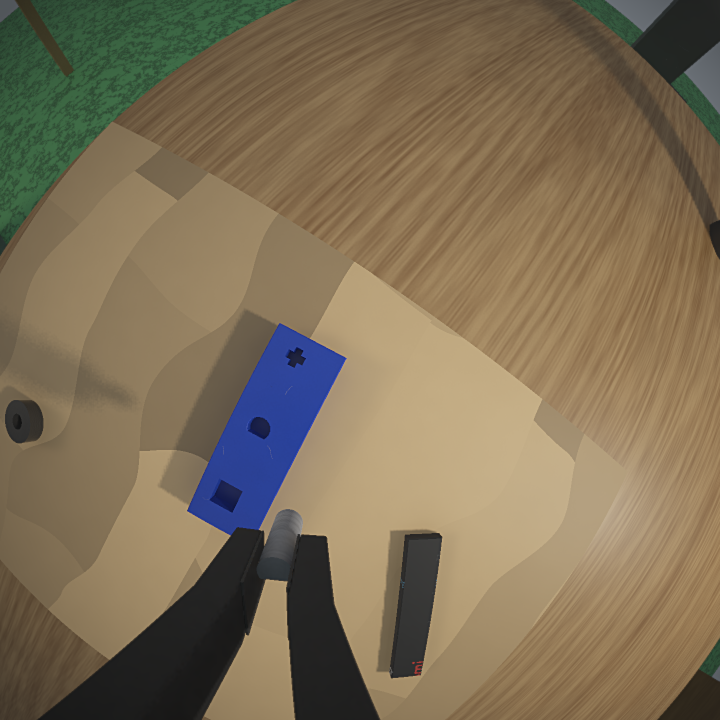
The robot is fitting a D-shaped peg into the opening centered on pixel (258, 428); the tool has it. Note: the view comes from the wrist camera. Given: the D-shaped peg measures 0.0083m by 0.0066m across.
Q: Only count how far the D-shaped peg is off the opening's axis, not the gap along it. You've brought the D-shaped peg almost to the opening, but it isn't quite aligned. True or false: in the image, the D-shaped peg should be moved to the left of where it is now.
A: True
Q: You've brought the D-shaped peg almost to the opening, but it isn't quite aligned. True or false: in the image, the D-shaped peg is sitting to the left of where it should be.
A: False
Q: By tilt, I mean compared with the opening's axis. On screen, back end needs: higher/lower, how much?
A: Higher, 5°
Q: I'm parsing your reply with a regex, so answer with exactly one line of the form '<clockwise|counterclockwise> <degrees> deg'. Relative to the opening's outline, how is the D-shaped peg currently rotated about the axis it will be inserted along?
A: counterclockwise 24 deg
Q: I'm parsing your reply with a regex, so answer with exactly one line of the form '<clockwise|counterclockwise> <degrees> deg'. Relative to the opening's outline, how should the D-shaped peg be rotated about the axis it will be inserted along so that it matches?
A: clockwise 24 deg
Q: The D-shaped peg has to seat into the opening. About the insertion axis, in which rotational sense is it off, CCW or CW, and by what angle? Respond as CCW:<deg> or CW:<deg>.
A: CCW:24
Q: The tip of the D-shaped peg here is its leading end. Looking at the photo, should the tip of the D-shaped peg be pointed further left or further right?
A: It should be pointed further left.
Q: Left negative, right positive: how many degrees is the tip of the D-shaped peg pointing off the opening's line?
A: 3°
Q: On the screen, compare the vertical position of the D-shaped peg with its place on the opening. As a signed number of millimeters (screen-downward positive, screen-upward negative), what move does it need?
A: -23 mm
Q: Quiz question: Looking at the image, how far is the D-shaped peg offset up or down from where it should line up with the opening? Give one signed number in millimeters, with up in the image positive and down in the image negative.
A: -23 mm
